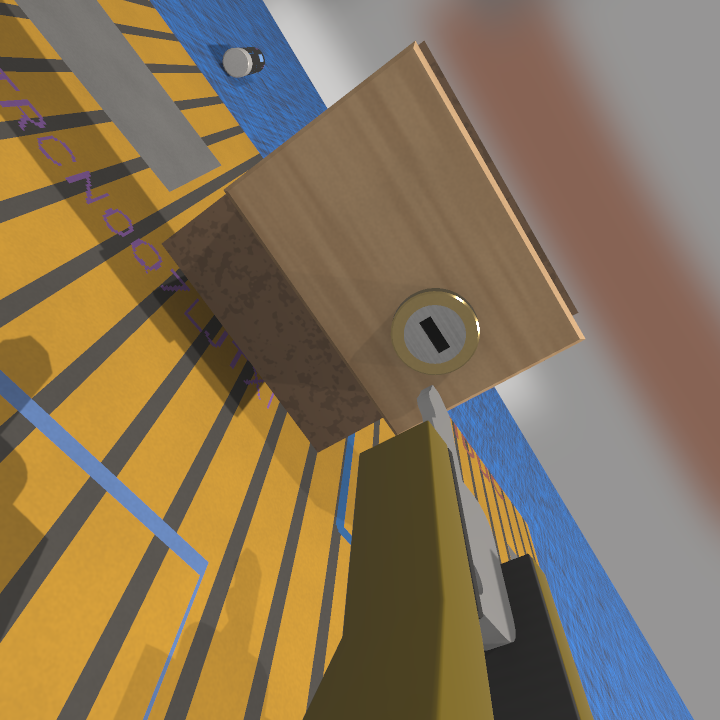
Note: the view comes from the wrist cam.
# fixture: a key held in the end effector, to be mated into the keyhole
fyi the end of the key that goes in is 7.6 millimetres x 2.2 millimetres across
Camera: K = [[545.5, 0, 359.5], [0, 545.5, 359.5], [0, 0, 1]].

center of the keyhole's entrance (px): (434, 334)
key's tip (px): (430, 392)
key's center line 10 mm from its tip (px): (436, 430)
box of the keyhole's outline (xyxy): [418, 316, 450, 353]
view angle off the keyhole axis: 18.2°
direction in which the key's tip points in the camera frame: [0.01, -0.54, 0.84]
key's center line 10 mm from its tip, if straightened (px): (428, 419)
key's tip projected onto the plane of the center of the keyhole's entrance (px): (433, 334)
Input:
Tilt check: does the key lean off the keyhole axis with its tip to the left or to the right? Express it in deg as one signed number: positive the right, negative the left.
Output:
-7.2
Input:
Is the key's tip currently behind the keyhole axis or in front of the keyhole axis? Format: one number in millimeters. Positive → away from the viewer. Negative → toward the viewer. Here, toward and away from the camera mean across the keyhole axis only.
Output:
-0.1
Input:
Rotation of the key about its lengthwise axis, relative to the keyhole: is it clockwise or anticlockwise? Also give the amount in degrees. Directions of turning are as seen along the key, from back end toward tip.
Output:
clockwise, 1.4°
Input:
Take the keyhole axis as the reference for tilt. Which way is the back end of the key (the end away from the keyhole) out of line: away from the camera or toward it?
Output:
Away from the camera
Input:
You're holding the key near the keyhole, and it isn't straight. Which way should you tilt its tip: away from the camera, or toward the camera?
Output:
away
